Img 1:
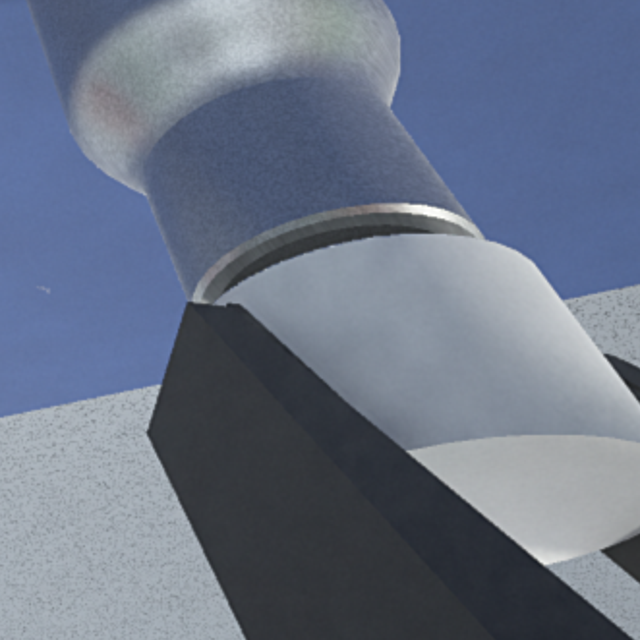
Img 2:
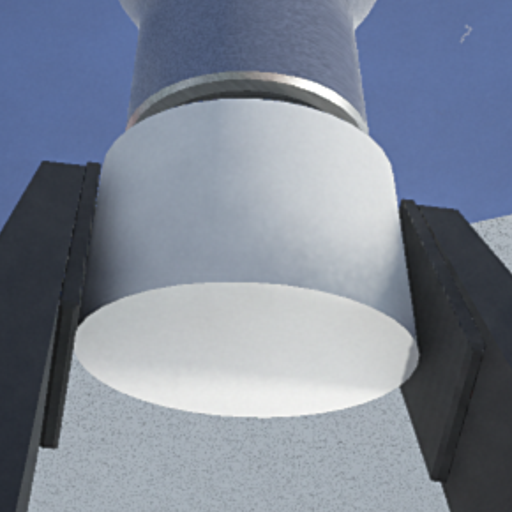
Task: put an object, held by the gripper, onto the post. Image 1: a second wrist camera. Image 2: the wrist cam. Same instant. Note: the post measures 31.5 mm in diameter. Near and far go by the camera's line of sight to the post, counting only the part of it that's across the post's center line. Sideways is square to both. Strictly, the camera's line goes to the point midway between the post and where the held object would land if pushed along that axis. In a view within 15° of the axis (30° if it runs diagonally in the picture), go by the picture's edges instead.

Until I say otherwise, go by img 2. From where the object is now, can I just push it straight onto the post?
Yes. It's lined up and straight, so guide it straight on.
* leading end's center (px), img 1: (355, 326)
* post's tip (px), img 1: (335, 290)
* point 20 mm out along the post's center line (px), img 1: (433, 469)
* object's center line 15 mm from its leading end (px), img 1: (429, 464)
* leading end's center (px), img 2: (246, 183)
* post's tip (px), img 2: (246, 150)
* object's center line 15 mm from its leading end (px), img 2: (244, 309)
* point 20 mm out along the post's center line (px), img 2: (246, 313)
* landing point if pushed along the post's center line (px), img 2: (246, 150)
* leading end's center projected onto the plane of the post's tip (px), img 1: (336, 290)
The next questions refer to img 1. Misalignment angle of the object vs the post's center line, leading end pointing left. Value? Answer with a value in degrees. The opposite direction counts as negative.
-0.4
